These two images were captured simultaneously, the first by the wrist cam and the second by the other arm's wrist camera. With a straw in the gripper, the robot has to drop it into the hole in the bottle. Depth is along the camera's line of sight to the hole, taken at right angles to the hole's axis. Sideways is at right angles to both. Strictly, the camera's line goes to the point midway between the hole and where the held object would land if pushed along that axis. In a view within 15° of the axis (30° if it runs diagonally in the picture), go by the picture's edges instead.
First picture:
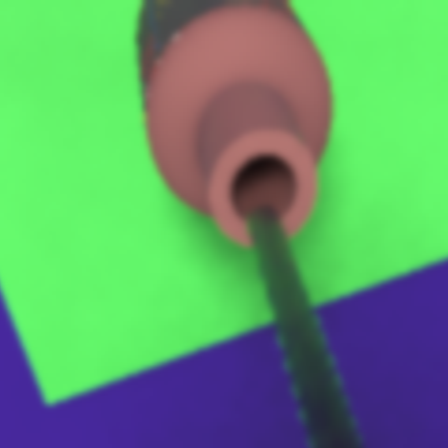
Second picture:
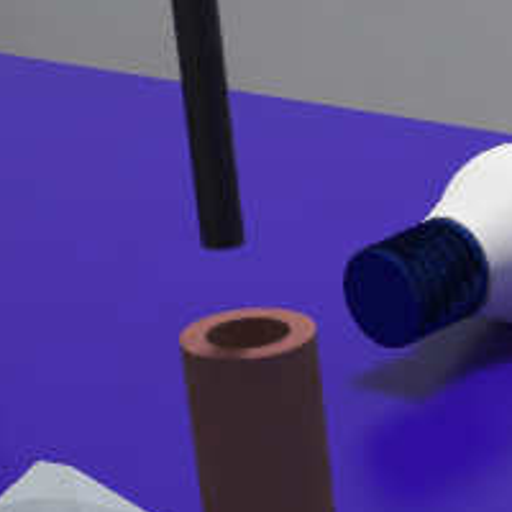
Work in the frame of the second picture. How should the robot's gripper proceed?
It's lined up and straight, so slide it straight in.
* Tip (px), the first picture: (263, 224)
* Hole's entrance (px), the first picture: (263, 190)
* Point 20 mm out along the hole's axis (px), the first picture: (277, 232)
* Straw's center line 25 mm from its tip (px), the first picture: (283, 283)
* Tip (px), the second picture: (223, 242)
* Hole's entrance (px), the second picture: (248, 332)
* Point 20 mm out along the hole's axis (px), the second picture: (228, 166)
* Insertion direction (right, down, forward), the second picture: [0.04, 0.87, 0.48]
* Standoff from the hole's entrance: 11.4 mm
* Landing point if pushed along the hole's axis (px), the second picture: (234, 336)
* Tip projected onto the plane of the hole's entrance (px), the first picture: (256, 200)
